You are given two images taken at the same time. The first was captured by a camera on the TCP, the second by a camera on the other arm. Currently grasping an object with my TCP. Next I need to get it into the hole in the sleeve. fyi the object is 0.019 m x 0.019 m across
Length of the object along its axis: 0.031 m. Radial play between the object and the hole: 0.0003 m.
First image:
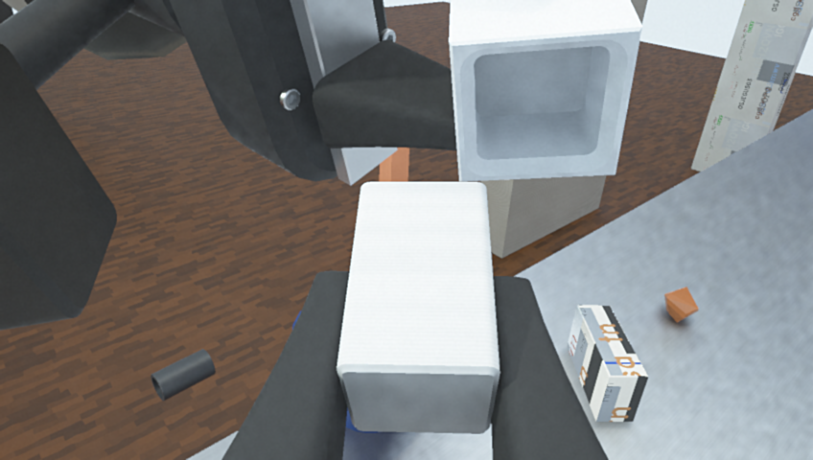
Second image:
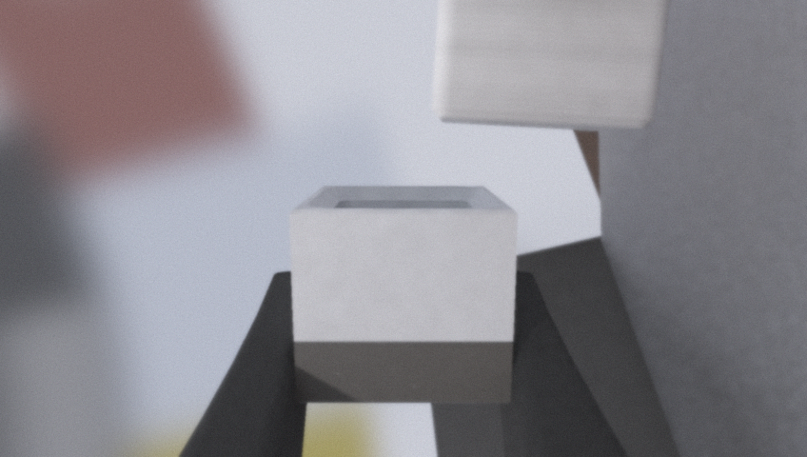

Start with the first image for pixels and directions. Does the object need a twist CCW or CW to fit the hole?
It needs a 5° twist CCW.

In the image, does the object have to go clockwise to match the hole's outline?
No.

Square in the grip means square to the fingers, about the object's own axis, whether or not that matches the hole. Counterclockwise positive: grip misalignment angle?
+2°

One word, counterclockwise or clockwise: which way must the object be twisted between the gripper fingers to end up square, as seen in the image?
clockwise

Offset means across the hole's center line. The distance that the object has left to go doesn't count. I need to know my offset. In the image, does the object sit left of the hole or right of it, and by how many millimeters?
Left of it, 18.6 mm

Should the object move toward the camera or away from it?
toward

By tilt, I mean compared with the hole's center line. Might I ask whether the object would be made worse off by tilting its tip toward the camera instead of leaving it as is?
Yes

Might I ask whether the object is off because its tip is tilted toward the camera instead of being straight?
Yes
